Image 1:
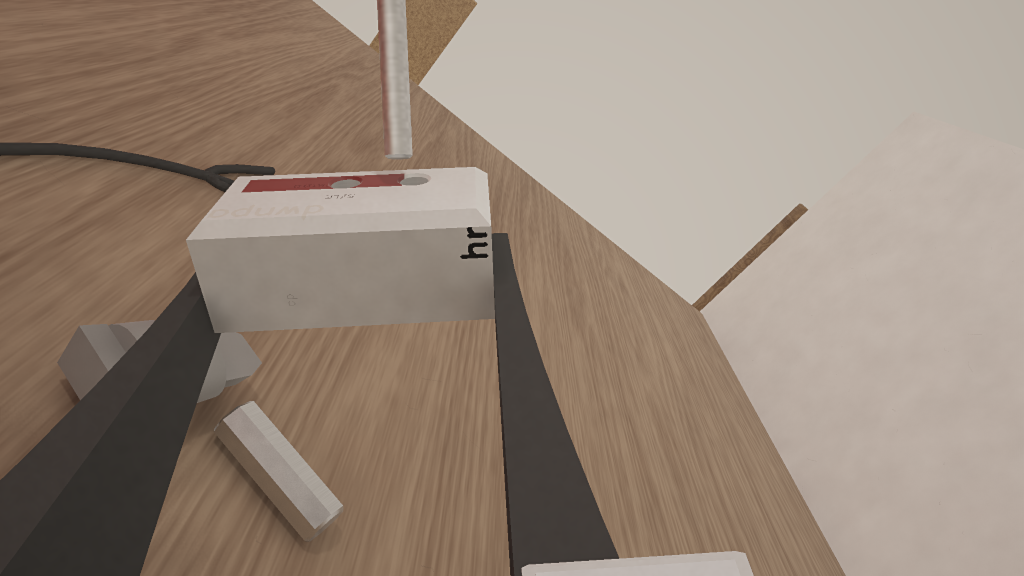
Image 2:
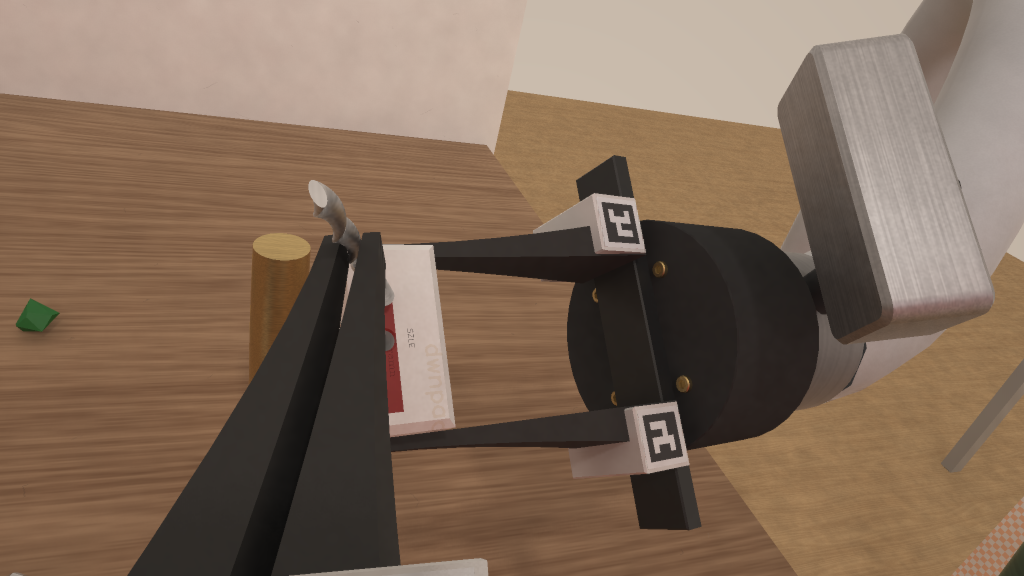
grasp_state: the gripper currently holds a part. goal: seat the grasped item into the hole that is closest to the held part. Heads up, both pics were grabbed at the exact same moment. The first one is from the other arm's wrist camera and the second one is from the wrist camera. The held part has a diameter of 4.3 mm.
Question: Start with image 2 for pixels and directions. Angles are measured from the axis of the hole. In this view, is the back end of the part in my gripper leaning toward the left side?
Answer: Yes
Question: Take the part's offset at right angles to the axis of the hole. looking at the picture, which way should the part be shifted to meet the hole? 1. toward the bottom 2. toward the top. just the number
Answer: 2
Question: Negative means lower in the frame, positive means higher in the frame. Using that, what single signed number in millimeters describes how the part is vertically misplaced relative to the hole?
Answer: -2.0 mm
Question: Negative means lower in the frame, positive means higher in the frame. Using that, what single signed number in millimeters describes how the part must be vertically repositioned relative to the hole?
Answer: +2.0 mm
